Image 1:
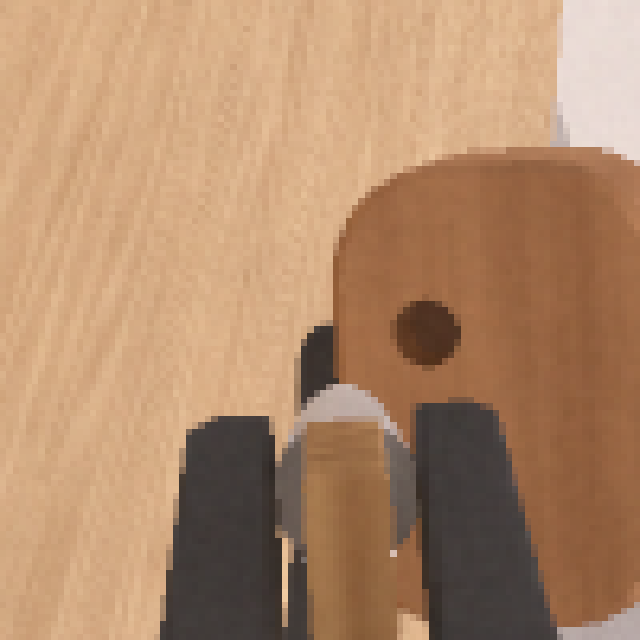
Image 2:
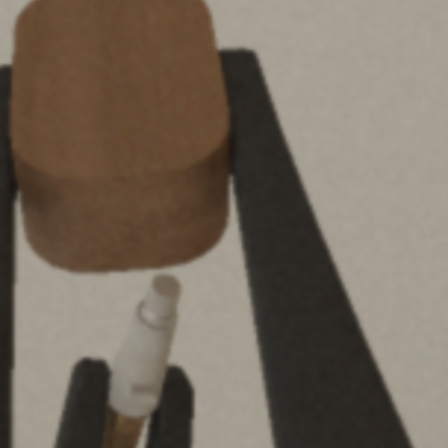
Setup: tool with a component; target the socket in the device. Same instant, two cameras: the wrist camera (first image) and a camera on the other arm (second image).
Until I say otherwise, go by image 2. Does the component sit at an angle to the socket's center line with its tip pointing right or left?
right

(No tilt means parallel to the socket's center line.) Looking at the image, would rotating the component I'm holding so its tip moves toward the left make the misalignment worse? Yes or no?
No

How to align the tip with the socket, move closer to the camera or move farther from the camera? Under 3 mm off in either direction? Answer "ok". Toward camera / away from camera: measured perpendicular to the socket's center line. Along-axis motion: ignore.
ok

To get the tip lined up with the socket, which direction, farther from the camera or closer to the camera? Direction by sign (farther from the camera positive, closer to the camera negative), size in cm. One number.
+0.2

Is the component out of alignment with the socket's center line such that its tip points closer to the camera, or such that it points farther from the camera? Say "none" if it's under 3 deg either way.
none
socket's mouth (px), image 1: x=426, y=333
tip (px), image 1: x=341, y=418
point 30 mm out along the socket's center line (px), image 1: x=322, y=398
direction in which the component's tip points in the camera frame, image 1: [-0.05, -0.06, 1.00]
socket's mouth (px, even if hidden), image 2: x=160, y=136
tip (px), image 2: x=166, y=285
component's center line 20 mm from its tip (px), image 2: x=135, y=379
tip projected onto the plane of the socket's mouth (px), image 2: x=160, y=146
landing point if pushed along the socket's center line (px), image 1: x=431, y=358
